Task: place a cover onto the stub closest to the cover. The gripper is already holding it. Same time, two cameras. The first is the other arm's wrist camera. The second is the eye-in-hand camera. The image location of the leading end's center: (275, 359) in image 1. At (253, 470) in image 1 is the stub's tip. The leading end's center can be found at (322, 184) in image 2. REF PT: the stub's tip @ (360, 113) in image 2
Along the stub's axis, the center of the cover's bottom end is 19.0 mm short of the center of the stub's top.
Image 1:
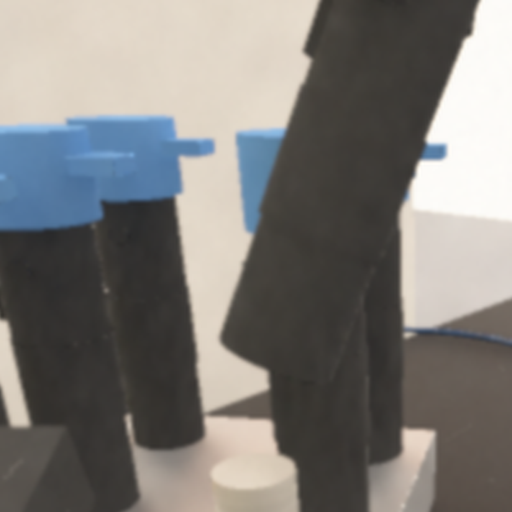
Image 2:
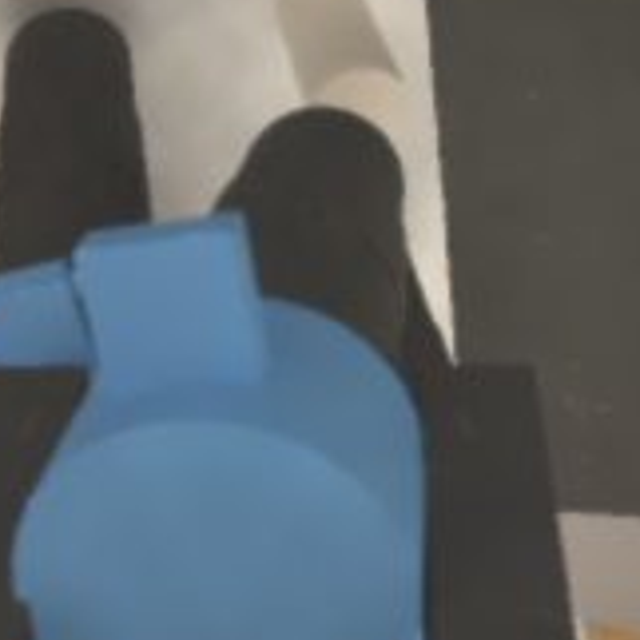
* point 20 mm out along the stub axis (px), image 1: (242, 369)
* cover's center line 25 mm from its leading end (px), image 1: (322, 231)
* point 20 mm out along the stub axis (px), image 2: (390, 192)
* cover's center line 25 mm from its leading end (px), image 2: (305, 248)
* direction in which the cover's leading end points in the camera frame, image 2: [0.05, -0.50, 0.87]
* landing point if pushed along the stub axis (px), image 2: (299, 109)
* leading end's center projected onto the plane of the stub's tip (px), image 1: (283, 452)
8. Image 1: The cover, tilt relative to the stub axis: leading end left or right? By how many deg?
left, 24°
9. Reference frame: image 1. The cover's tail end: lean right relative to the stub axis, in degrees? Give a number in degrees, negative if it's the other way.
24
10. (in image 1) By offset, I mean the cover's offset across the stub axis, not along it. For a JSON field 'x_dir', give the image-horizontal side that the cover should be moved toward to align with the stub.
left
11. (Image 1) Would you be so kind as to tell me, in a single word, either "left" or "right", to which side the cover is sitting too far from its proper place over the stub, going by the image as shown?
right
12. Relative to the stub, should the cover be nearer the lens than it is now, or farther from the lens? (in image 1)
Nearer
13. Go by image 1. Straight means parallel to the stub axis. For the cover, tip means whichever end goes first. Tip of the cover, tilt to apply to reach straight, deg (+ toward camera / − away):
-3°
